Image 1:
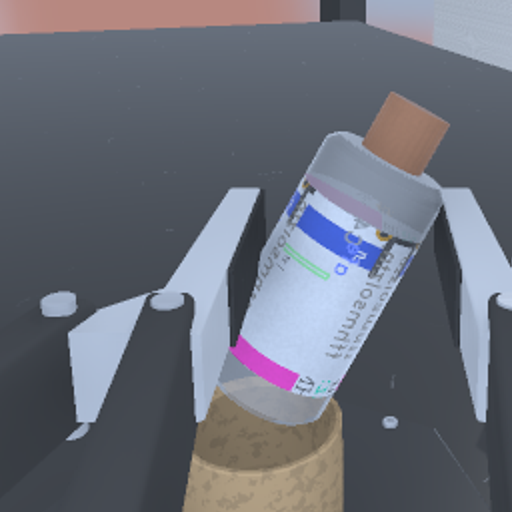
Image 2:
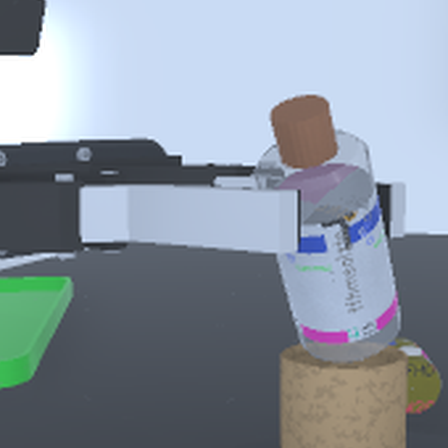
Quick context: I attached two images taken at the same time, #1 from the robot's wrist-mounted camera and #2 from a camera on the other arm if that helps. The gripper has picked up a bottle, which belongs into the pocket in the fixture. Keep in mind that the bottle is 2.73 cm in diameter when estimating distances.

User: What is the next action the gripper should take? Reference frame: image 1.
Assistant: Tilt the bottle's top 30° left and 3° towards the camera, pivoting on its bottom. Move the bottle 2 mm towards the camera. Then push it straight in.
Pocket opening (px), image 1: (259, 419)
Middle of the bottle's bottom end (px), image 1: (260, 387)
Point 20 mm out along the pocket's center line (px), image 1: (256, 332)
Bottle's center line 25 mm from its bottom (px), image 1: (318, 286)
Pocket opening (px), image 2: (344, 353)
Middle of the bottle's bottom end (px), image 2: (351, 333)
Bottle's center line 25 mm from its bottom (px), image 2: (333, 257)
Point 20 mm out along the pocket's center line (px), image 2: (345, 280)
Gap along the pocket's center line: 6 mm
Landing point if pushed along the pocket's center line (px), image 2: (351, 354)
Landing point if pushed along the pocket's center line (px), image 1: (261, 412)
